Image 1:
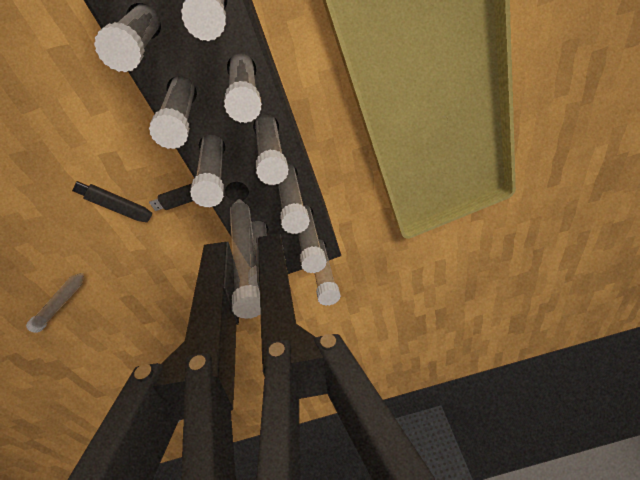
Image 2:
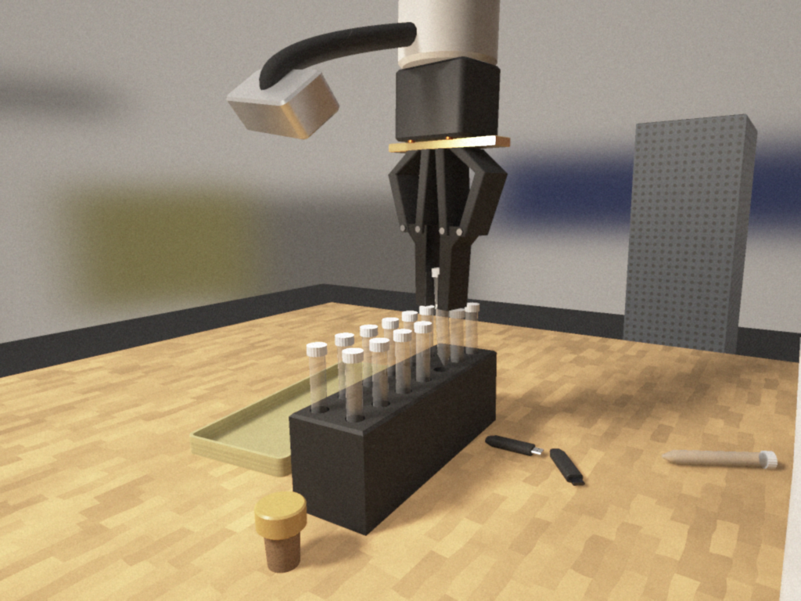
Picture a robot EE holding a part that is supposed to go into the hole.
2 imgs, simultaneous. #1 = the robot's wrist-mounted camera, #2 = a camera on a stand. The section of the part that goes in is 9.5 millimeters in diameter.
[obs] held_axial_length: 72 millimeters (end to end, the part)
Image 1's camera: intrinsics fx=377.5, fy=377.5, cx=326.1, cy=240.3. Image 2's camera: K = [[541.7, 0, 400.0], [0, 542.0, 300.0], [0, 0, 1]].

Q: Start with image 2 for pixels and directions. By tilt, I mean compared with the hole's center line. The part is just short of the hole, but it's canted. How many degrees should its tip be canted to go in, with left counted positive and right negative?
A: +3°
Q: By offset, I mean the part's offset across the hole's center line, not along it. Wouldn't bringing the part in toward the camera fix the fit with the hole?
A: Yes
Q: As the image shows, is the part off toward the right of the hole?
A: Yes
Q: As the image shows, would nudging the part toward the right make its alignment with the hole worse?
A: Yes
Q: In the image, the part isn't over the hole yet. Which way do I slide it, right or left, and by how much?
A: Left, 2.7 mm
